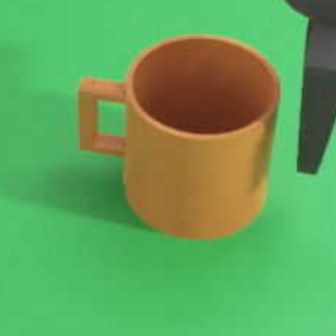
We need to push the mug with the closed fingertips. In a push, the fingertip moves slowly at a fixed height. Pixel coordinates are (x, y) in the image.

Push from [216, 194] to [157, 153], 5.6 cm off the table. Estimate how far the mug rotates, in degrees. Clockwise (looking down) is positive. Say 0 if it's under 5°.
30

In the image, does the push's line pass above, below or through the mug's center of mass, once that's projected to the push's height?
Below it
